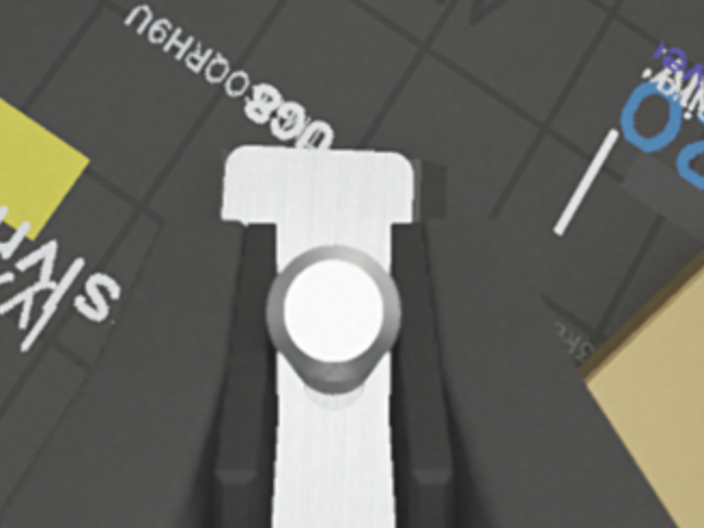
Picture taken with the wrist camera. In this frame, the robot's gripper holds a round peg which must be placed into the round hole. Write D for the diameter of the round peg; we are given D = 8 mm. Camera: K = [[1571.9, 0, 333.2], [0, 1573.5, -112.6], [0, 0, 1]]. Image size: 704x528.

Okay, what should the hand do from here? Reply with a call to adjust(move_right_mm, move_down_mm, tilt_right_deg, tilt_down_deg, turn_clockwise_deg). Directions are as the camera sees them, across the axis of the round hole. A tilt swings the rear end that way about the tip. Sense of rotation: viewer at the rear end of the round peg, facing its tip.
adjust(0.0, 0.1, 0, 0, 0)
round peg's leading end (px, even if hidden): (333, 349)
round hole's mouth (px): (334, 377)
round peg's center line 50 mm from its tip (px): (333, 311)
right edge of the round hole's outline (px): (365, 377)
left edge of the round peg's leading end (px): (302, 349)
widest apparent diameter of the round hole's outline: 66 px
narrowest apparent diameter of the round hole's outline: 63 px
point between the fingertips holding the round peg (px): (333, 322)
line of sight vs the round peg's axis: 3°
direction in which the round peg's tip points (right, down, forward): [0.00, 0.32, 0.95]
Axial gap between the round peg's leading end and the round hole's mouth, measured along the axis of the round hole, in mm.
Hard to tell when looking along the axis: roughly 69 to 93 mm. A side view would settle it.
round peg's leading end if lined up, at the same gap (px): (334, 350)
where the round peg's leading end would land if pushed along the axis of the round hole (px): (333, 377)
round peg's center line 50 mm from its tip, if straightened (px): (333, 309)
